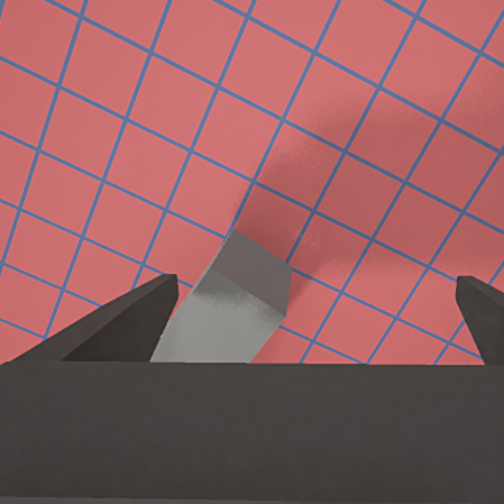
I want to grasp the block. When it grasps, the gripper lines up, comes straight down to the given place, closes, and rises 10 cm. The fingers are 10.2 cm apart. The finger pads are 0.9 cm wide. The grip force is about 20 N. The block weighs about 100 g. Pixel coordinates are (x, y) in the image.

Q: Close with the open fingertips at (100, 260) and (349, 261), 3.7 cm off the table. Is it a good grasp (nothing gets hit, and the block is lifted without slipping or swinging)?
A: No.
